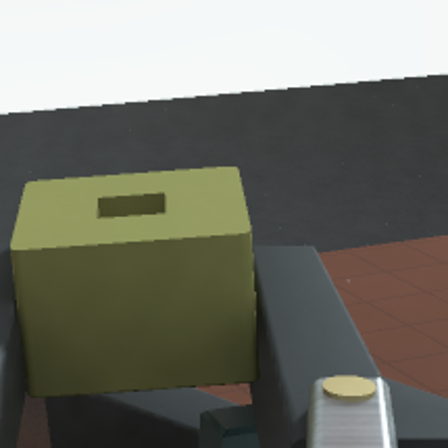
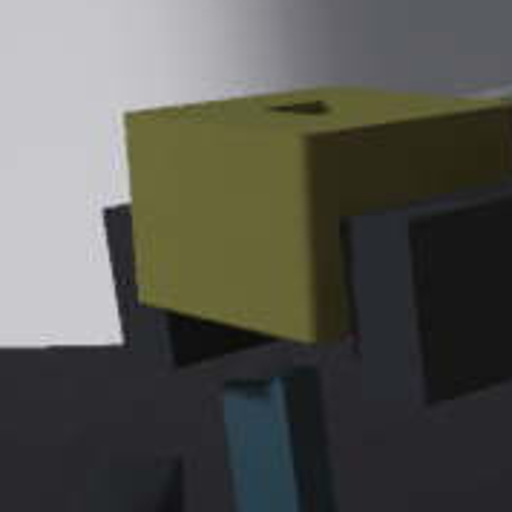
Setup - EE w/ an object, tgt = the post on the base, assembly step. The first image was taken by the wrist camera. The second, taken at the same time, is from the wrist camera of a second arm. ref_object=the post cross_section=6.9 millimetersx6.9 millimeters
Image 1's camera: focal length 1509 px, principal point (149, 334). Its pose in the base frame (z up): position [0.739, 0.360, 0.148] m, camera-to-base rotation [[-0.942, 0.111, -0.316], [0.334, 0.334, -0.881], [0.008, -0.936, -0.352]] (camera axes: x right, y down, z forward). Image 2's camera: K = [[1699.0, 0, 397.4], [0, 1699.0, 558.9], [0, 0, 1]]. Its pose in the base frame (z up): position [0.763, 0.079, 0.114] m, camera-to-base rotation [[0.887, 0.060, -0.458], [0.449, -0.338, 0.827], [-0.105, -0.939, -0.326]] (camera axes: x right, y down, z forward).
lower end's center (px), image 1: (143, 346)
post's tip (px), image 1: (239, 416)
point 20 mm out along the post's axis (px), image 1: (244, 248)
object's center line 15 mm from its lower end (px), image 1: (132, 220)
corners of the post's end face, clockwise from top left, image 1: (207, 410), (252, 403), (272, 422), (225, 429)
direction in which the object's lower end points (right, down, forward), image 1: [0.08, 0.92, 0.38]
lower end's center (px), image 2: (326, 298)
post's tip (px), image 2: (269, 371)
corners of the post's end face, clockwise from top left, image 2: (229, 378), (259, 364), (309, 365), (279, 379)
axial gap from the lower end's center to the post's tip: 8.0 mm
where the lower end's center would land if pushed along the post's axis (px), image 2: (337, 385)
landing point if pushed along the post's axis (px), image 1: (142, 411)

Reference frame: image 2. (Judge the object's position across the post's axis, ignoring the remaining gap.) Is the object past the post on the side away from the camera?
No

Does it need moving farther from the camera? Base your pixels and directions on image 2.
Yes.

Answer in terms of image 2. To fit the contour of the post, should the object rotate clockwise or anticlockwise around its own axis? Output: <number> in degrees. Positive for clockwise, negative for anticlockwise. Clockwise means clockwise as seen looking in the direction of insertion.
-19

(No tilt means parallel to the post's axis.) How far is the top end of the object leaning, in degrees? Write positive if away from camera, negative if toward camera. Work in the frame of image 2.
-3°

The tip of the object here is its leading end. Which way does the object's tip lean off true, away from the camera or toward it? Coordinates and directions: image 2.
Away

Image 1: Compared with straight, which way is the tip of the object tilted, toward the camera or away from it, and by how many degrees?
Away from the camera, 2°

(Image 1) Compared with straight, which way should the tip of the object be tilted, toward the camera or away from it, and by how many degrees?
Toward the camera, 2°
